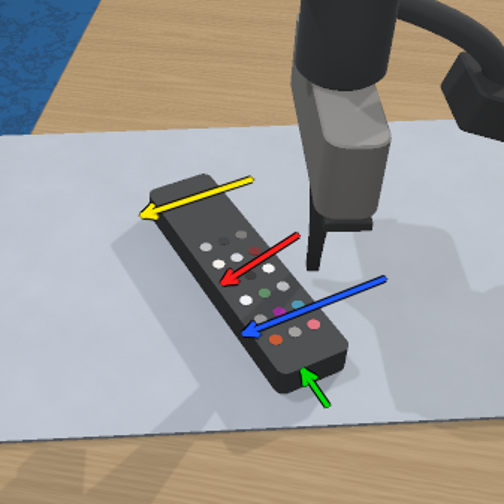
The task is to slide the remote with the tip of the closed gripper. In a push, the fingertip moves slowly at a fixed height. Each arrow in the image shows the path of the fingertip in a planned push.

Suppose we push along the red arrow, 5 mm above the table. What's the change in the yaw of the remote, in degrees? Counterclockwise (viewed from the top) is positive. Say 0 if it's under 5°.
9
